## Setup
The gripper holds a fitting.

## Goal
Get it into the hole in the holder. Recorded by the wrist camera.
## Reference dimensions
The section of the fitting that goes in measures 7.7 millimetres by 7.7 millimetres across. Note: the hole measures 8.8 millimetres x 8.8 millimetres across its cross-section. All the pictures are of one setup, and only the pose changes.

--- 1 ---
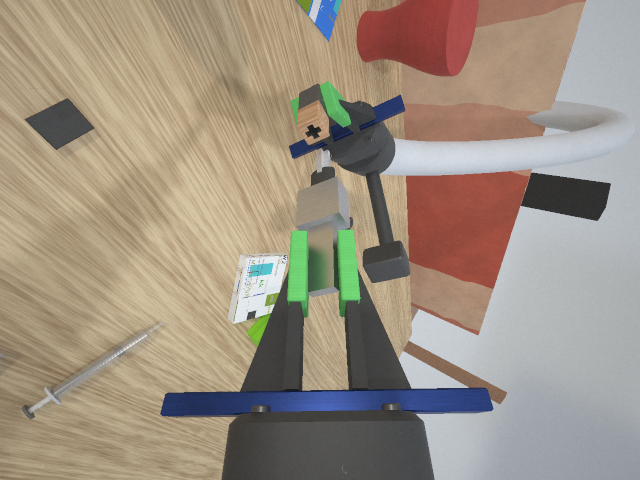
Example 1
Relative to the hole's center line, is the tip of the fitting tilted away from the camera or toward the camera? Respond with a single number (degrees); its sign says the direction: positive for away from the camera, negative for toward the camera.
0

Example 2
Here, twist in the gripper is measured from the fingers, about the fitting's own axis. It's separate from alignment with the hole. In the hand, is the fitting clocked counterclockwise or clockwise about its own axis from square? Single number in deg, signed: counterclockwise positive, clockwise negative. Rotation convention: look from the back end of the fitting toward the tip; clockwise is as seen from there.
+27

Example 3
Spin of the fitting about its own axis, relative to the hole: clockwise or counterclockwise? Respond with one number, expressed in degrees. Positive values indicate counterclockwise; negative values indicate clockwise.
+1

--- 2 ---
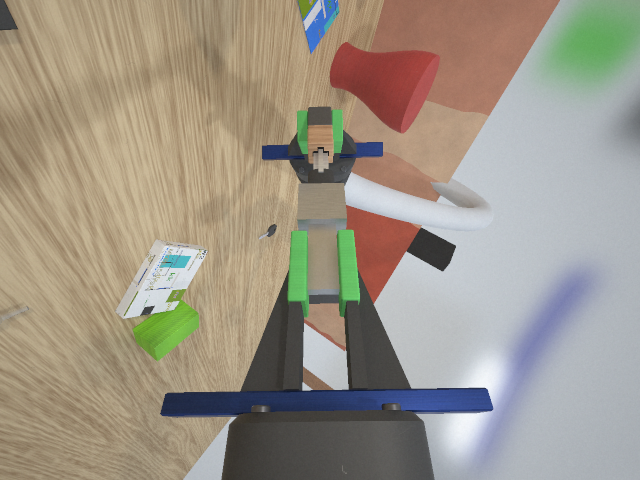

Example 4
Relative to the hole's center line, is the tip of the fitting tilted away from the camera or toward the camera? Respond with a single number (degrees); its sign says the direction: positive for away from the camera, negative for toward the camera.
0

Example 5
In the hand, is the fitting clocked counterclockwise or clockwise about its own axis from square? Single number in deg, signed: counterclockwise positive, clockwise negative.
0

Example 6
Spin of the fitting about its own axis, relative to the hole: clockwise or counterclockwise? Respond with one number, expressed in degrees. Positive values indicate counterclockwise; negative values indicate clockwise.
0

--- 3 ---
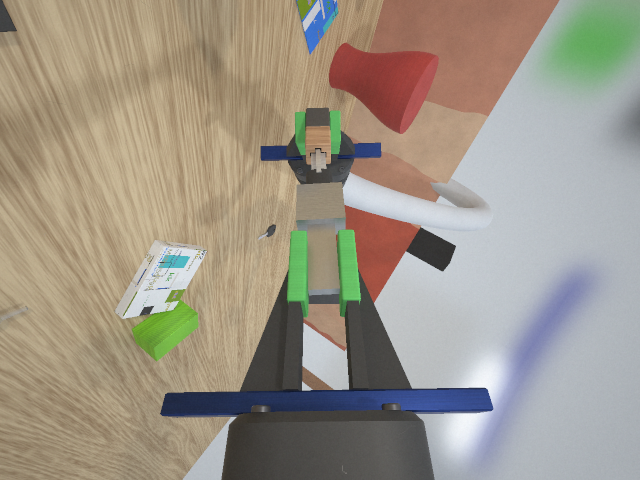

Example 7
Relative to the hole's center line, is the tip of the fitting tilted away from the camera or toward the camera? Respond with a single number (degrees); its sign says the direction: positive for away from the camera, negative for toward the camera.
0

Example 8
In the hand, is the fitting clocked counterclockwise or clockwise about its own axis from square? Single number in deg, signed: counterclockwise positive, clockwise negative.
+2

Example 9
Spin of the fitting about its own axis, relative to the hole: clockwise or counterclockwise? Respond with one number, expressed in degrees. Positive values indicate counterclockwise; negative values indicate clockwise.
+2

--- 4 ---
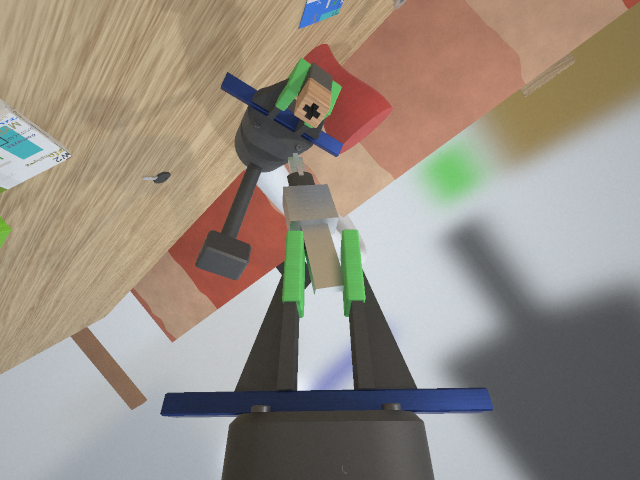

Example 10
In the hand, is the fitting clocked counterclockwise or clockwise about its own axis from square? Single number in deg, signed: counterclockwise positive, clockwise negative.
-9

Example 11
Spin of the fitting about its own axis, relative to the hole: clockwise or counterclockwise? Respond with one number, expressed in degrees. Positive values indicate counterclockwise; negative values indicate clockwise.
+26
